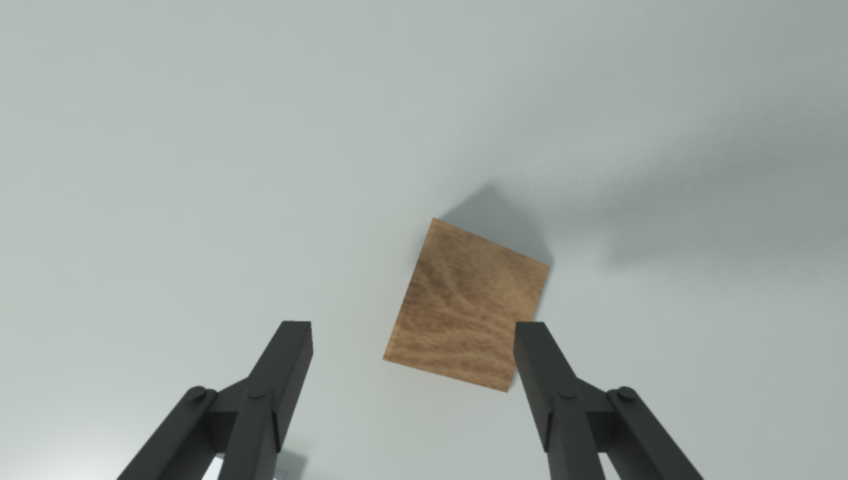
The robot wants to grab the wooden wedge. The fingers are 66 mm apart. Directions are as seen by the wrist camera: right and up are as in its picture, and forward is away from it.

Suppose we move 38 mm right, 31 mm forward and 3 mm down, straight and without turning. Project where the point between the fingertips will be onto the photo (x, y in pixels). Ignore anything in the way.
[513, 329]

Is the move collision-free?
No
